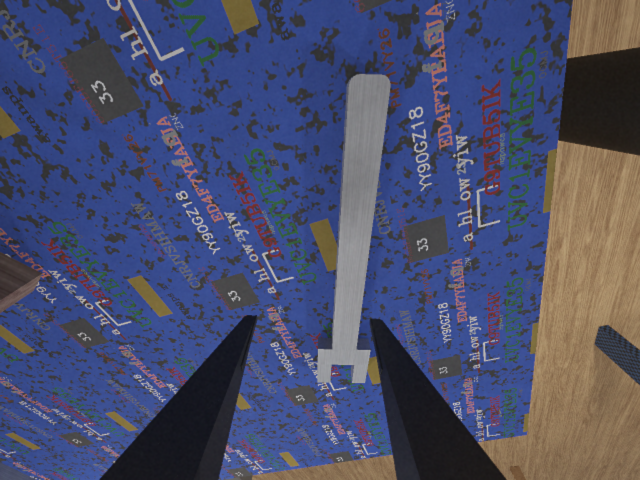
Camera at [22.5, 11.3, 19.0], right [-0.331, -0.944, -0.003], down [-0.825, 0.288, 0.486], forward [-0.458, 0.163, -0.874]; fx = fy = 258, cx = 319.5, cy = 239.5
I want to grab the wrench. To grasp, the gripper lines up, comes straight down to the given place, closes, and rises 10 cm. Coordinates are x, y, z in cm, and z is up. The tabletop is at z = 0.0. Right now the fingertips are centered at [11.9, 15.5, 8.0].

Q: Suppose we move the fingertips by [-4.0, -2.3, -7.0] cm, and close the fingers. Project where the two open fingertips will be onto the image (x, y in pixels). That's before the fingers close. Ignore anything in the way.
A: [318, 282] and [392, 284]

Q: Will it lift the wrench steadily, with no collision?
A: Yes

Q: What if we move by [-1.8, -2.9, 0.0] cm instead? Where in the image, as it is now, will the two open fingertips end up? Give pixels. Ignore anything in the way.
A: [313, 326] and [423, 329]

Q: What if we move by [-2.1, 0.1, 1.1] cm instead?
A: [267, 356] and [380, 359]

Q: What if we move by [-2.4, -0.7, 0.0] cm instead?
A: [284, 340] and [390, 343]

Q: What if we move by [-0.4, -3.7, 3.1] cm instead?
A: [319, 355] and [460, 358]
